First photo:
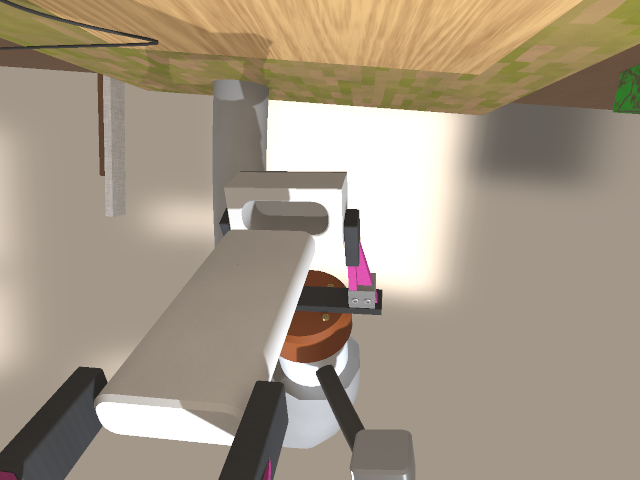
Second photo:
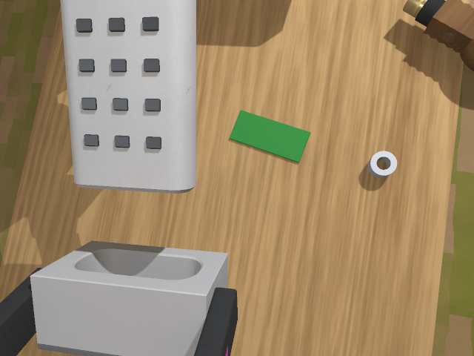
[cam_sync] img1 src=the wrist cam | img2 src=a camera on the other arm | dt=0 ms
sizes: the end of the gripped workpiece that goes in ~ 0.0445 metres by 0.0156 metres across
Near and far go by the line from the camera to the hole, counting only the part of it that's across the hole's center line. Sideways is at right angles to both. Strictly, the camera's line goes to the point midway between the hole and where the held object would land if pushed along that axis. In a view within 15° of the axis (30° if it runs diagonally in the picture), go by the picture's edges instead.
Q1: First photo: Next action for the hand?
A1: It's lined up and straight, so slide it straight in.

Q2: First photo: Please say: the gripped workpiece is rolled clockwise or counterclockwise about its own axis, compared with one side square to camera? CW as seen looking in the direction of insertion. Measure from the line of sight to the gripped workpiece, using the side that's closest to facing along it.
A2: counterclockwise

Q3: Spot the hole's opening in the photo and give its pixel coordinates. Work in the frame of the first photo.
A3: [284, 218]

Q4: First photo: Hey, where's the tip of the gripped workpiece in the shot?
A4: [270, 243]

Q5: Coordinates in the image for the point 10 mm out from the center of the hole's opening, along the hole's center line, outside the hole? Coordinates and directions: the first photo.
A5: [279, 226]

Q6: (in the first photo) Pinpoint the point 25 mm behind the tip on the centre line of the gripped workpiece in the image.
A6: [255, 269]

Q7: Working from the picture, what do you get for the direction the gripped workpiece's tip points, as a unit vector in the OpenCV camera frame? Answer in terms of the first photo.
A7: [0.14, -0.47, 0.87]

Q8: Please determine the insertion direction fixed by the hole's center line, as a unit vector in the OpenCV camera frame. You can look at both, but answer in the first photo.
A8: [0.14, -0.47, 0.87]

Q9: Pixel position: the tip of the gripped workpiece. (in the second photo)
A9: [135, 187]

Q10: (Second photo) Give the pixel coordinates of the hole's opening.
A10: [138, 262]

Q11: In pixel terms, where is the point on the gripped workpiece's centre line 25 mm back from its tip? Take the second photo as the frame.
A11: [133, 117]

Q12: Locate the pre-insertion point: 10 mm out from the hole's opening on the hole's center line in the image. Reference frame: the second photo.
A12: [137, 238]

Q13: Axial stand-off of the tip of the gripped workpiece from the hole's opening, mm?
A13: 30 mm

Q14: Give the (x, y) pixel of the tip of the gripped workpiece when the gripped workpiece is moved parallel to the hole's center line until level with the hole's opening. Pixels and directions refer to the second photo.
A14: [138, 262]

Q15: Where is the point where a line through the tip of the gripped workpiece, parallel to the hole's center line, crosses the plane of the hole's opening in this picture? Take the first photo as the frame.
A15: [284, 218]
